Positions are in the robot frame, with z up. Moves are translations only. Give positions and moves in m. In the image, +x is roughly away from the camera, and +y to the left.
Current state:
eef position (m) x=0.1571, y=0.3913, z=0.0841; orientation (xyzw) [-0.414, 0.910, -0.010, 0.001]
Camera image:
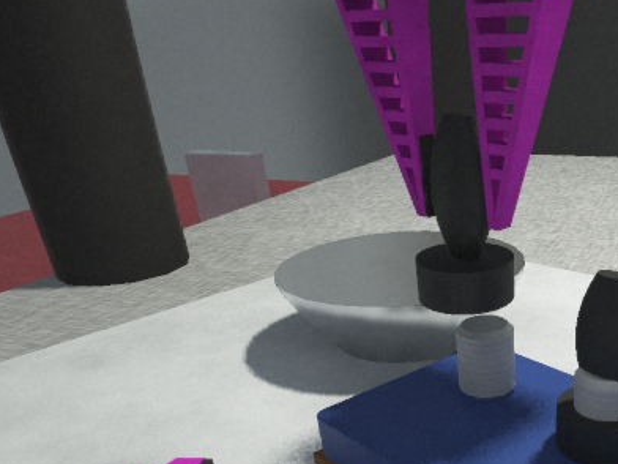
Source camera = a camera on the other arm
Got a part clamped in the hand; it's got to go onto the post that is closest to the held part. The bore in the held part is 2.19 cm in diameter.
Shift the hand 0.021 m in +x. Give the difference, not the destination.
x=0.0210, y=0.0000, z=0.0000
